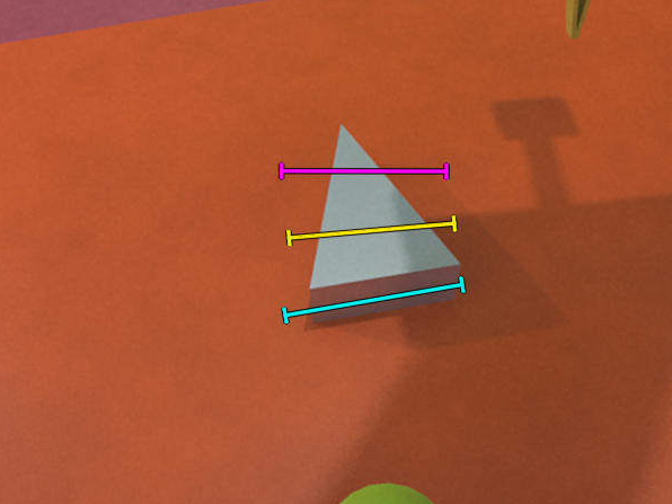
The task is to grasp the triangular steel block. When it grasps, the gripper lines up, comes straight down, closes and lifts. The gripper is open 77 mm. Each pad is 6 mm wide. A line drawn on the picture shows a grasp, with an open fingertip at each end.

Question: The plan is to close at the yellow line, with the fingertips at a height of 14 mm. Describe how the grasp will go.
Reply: It's held firmly, and lifts cleanly.
